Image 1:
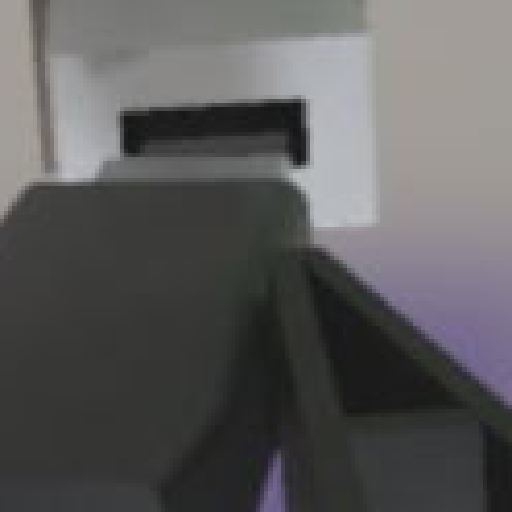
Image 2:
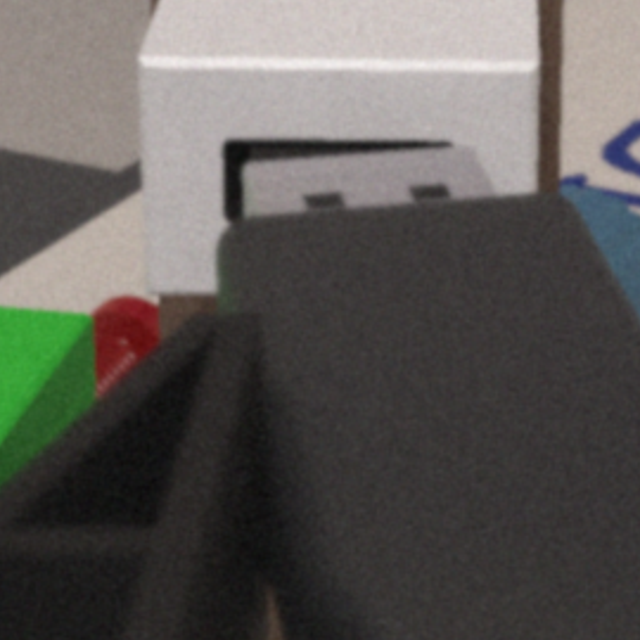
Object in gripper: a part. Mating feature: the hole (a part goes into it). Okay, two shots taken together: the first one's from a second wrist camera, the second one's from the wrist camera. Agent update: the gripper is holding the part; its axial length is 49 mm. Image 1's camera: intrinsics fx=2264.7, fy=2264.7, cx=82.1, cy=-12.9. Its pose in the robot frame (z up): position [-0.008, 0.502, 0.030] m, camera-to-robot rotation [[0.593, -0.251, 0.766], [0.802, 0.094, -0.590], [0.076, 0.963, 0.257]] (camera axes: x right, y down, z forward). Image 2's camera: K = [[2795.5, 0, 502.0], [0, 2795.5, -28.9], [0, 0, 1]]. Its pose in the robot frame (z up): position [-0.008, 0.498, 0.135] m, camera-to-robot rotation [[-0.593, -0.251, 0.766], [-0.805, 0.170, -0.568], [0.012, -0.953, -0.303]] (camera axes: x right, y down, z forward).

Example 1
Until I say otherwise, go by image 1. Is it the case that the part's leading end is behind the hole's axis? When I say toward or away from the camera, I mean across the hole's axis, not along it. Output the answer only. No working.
Yes
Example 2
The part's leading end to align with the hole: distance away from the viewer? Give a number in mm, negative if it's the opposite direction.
-1
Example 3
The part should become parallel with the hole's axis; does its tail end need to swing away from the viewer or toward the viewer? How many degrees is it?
Away, 3°
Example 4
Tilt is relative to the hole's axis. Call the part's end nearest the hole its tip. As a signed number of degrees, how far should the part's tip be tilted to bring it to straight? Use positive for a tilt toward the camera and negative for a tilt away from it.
+3°
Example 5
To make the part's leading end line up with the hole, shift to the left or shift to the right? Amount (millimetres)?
Right, 1 mm
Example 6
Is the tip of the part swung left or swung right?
It's swung right.
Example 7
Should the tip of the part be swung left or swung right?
It should be swung left.
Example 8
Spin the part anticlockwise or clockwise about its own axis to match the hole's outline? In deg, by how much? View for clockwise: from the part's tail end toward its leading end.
Clockwise, 1°
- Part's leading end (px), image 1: [198, 189]
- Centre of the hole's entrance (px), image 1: [214, 139]
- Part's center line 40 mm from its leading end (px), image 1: [63, 465]
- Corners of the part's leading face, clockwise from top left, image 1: [104, 157], [290, 153], [294, 221], [109, 223]
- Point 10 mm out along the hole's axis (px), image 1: [223, 191]
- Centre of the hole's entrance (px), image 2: [339, 182]
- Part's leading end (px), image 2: [359, 192]
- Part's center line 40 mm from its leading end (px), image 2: [523, 608]
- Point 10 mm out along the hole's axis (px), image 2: [327, 257]
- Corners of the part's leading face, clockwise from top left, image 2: [242, 161], [474, 143], [474, 223], [244, 242]
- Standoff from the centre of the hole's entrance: 5 mm
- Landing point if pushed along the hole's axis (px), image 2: [364, 156]
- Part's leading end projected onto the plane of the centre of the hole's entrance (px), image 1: [195, 162]
